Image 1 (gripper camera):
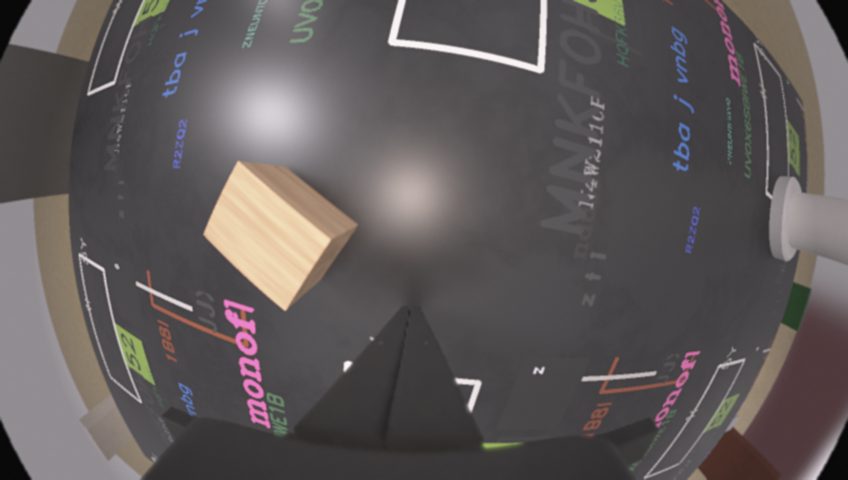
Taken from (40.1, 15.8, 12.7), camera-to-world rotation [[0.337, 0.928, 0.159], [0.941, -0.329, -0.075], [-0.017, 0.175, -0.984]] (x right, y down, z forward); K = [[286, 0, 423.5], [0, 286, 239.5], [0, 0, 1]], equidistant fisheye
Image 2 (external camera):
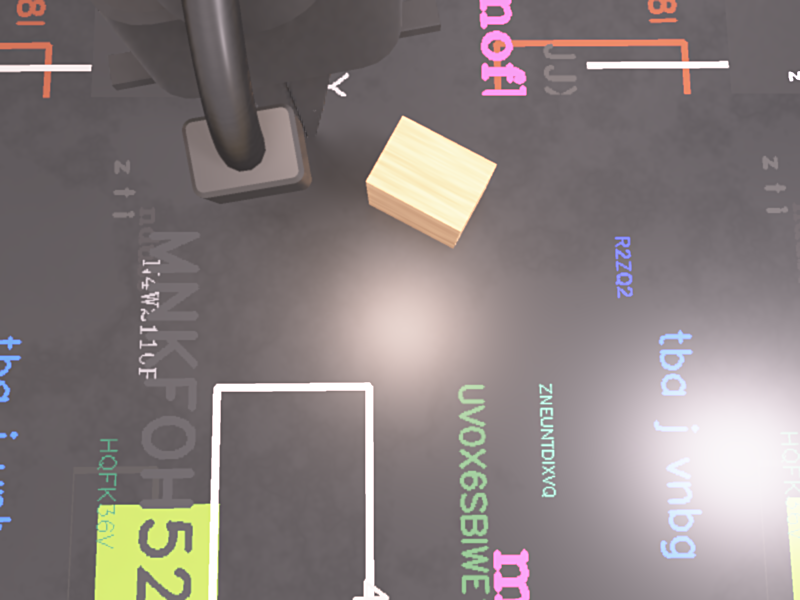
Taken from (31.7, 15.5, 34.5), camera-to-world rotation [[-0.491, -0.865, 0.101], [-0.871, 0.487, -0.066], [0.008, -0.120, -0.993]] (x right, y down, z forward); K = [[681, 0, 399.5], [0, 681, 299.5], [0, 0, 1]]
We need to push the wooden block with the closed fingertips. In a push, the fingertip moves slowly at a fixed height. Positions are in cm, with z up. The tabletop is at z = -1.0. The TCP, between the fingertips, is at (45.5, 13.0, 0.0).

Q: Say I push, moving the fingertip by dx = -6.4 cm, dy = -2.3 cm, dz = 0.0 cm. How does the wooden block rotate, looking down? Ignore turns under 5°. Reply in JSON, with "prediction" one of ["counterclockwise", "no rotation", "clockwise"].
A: {"prediction": "counterclockwise"}
